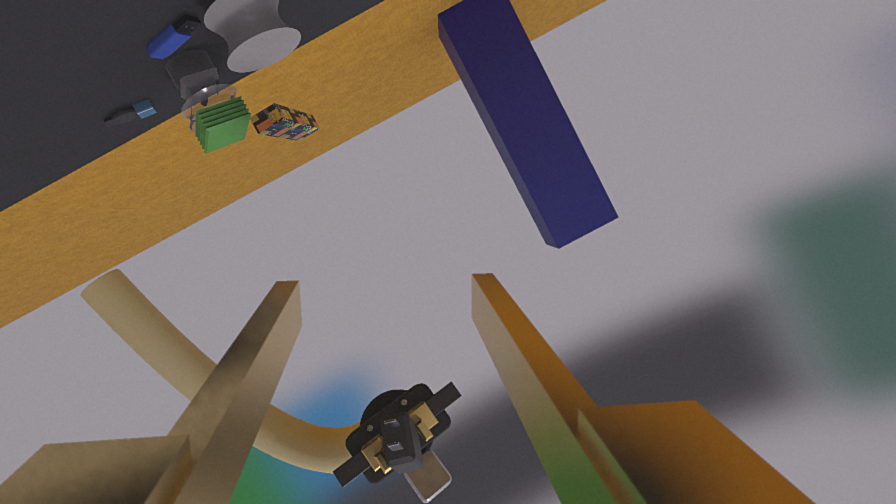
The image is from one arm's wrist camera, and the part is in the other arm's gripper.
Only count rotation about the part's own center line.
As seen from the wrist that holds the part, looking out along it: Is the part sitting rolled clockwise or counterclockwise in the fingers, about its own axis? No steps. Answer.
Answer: Counterclockwise

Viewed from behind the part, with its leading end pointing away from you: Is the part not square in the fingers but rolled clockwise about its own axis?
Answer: No

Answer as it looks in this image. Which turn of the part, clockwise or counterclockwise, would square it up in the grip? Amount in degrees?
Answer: Counterclockwise, 25°
